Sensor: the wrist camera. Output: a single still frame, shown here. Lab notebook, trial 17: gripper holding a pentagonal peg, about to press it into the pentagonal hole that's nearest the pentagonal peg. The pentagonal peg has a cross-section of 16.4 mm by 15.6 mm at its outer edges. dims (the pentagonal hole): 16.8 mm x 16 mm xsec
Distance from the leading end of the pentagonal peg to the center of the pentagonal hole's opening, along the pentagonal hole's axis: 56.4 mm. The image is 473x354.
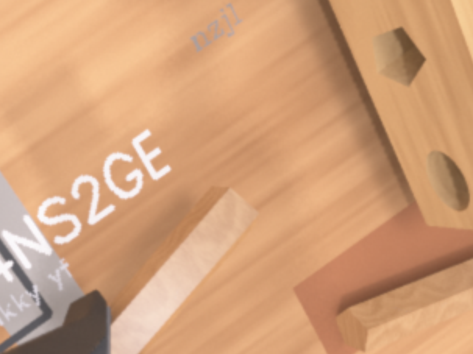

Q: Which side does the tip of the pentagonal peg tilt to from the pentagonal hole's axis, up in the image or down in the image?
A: Up
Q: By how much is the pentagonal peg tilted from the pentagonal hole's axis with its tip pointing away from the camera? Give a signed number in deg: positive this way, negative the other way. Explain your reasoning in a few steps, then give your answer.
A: If it were straight, the pentagonal peg would be seen about 69° from end-on
It's seen about 73° from end-on
Its rear end leans 73 - 69 = 4° farther from the camera, so its tip points closer to the camera
=> -4
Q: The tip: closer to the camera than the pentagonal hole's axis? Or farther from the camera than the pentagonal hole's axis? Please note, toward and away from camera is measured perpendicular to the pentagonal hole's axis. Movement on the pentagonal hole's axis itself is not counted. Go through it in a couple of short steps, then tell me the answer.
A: Tip at (236, 204), pentagonal hole at (396, 57)
Gap along the axis ≈ 56.4 mm
Pushed straight in, it lands at (401, 83)
Its miss has a component of 11.1 px farther from the camera
Scale that way ≈ 2.92 px/mm
Offset = 11.1 / 2.92 = 3.8 mm
=> Farther
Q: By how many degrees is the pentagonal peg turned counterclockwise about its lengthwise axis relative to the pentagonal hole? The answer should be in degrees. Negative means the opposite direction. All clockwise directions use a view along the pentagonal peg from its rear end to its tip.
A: -3
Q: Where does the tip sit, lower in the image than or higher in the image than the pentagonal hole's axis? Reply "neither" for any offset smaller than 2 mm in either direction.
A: Lower
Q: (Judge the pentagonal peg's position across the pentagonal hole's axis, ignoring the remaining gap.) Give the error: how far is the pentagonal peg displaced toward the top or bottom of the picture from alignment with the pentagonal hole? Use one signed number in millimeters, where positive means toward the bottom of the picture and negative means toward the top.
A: +6.5 mm
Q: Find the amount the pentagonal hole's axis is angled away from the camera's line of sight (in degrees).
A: 51
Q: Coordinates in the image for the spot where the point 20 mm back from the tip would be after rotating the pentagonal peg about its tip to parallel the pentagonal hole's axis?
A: (177, 247)
